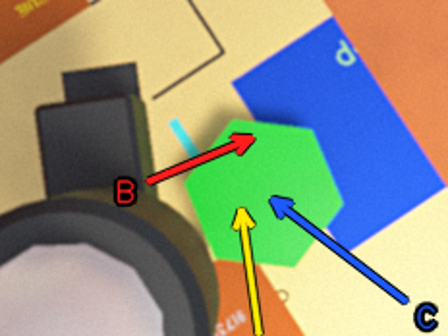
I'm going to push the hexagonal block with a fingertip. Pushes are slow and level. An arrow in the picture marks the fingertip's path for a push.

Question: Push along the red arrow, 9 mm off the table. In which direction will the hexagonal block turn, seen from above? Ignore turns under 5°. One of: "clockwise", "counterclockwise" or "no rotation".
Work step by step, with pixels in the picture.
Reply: The push goes from (149, 181) to (250, 138).
In the picture, it goes mostly right.
The center of mass is at (263, 192).
The push's line passes above the center of mass.
Pushing right, above the center of mass, turns it clockwise.
Answer: clockwise
